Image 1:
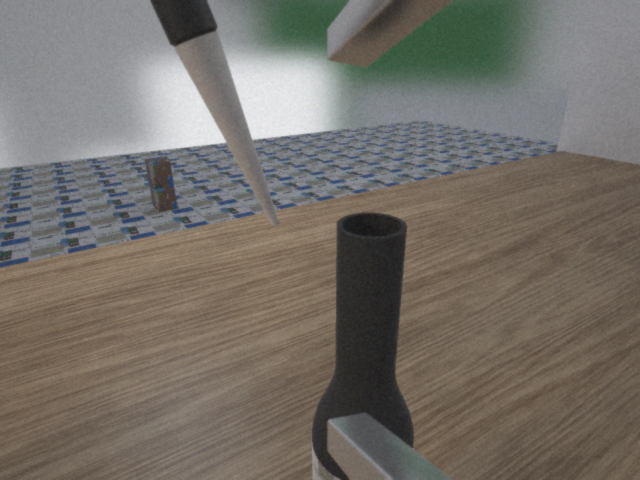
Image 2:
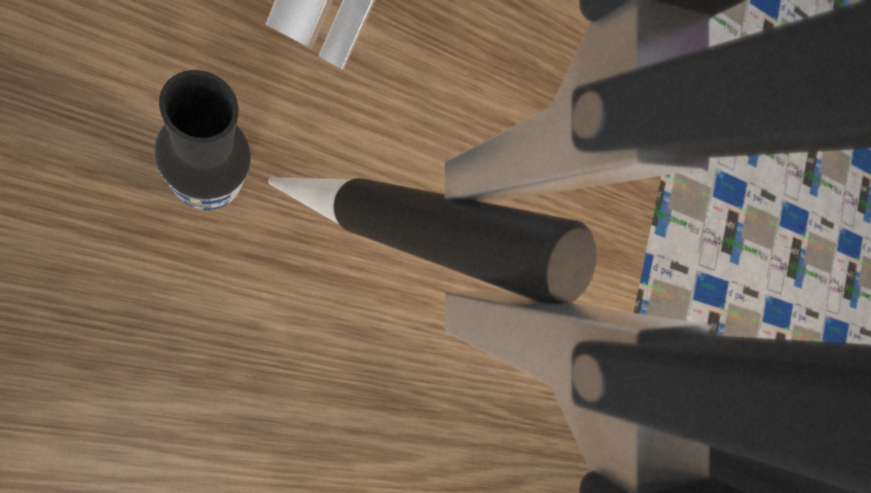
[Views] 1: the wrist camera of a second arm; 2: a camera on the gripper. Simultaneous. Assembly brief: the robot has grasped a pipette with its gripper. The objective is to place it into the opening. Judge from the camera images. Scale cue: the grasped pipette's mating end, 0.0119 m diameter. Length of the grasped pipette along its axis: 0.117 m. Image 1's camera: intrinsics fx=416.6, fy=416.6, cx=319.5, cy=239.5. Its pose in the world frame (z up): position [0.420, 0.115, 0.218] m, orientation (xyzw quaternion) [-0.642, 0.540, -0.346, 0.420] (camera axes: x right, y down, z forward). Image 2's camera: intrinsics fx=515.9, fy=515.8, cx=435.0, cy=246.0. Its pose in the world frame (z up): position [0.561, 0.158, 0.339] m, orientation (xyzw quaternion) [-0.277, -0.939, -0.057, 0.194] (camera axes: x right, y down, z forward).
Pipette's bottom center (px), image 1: (275, 224)
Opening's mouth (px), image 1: (371, 224)
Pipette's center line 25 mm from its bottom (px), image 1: (243, 148)
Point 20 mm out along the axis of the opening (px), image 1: (374, 160)
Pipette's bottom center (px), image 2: (271, 181)
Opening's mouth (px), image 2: (199, 106)
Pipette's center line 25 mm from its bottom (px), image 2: (304, 190)
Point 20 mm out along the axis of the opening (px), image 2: (198, 87)
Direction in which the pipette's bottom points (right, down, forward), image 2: [-0.61, -0.20, 0.77]
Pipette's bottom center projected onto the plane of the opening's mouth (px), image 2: (271, 181)
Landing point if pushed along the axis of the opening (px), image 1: (275, 225)

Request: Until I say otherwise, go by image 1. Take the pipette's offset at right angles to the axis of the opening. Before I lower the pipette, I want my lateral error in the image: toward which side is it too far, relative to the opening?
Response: The left.

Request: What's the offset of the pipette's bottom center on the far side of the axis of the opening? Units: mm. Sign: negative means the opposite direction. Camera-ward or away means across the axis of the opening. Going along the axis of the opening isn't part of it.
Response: -0.6

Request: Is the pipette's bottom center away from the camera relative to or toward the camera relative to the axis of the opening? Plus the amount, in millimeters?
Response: 0.6 mm toward

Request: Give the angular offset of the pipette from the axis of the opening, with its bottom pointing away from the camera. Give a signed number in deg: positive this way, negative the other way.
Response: 3

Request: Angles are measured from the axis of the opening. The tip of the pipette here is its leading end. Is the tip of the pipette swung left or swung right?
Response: It's swung right.
